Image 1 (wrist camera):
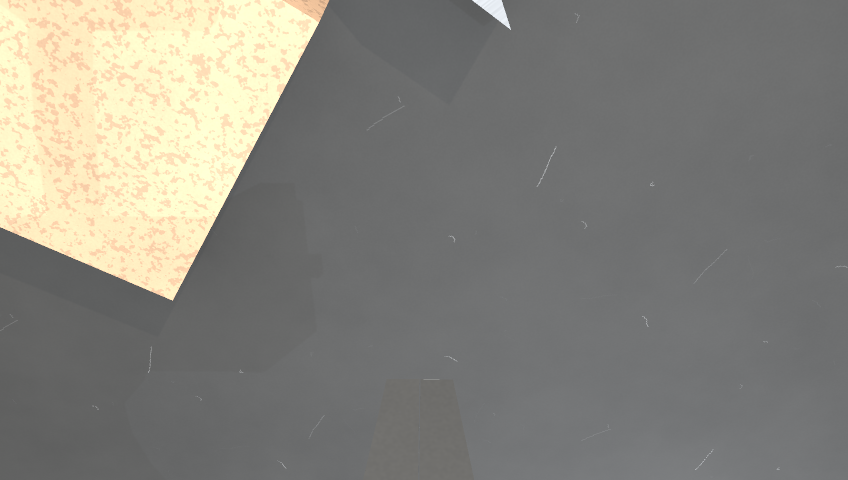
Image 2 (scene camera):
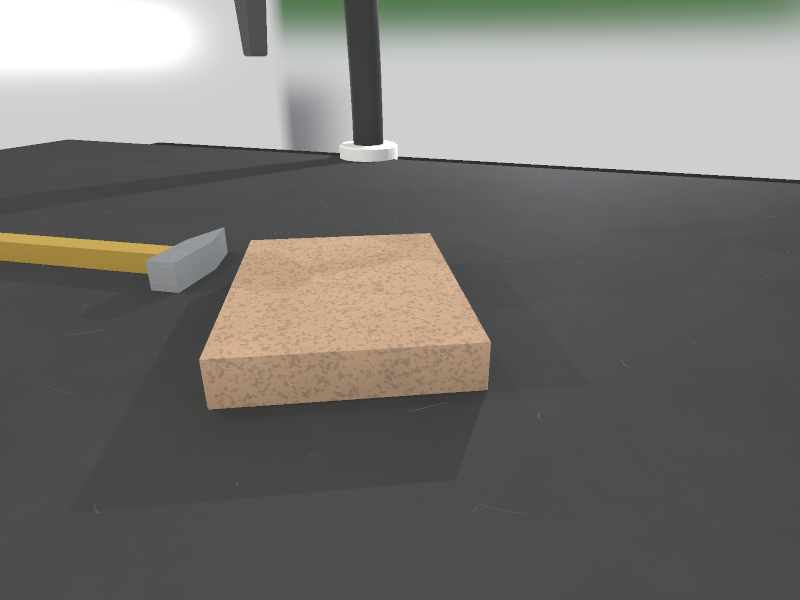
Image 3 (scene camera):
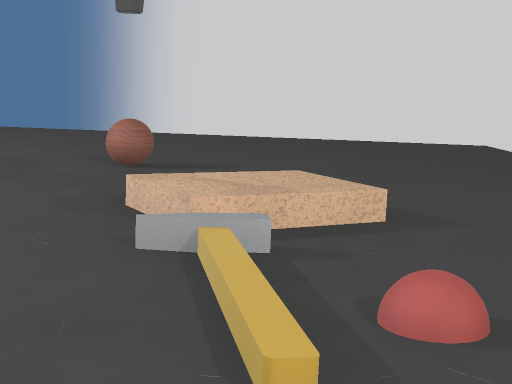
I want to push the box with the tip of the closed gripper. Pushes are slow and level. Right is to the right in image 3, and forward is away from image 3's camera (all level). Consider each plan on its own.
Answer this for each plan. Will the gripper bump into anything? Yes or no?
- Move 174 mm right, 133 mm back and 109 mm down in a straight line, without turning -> No
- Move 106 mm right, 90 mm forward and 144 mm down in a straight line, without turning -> Yes
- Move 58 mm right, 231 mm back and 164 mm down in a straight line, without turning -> Yes
